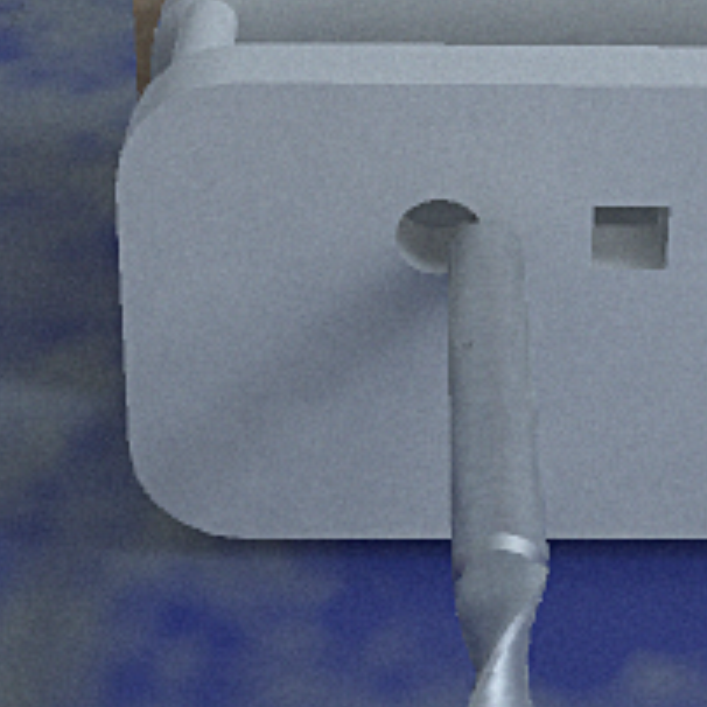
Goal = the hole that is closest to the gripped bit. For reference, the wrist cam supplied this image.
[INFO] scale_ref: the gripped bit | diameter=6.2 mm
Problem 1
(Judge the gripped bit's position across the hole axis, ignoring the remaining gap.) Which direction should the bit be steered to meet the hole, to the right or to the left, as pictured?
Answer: It should be steered to the left.
